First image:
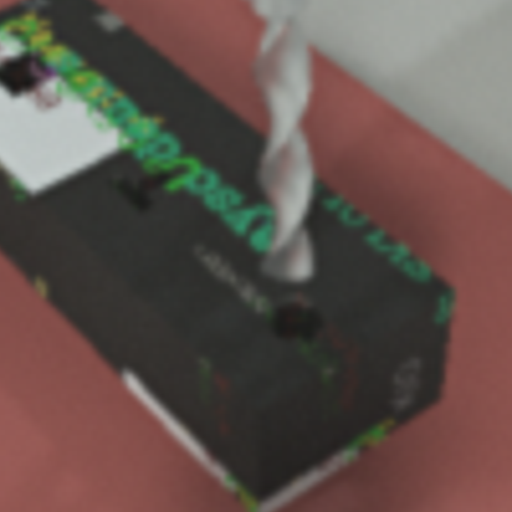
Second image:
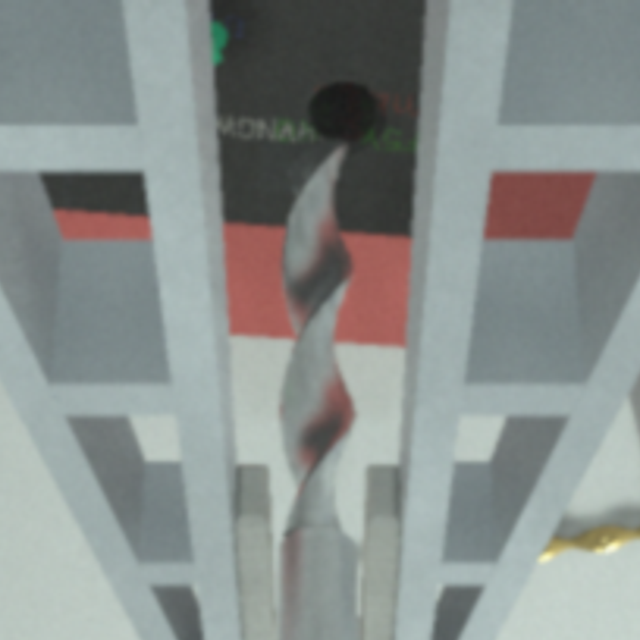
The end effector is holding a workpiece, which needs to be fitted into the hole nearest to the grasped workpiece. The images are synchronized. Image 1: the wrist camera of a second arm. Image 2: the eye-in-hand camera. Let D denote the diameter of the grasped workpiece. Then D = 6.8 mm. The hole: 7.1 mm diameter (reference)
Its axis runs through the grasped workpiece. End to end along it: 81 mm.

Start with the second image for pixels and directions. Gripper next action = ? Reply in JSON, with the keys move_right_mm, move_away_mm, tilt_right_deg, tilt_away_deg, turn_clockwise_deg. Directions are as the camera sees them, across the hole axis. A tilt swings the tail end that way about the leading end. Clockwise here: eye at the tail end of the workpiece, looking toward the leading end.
{"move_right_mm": 2.5, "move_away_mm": 0.9, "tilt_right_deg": 1, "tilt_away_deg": -2, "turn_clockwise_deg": 0}
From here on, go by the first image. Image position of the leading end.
(286, 270)
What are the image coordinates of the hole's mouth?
(295, 318)
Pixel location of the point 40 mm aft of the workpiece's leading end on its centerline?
(280, 35)
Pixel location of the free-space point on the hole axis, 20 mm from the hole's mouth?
(298, 211)
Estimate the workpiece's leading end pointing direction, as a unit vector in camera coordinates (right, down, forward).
[0.10, 0.71, 0.70]
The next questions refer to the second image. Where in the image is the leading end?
(317, 159)
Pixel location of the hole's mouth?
(343, 117)
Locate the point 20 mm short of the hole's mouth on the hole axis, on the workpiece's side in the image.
(346, 267)
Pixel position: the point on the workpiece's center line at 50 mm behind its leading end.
(317, 599)
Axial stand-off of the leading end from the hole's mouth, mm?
6.7 mm
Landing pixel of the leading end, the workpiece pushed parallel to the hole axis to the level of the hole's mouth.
(317, 110)
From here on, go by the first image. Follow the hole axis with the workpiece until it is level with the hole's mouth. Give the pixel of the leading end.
(286, 305)
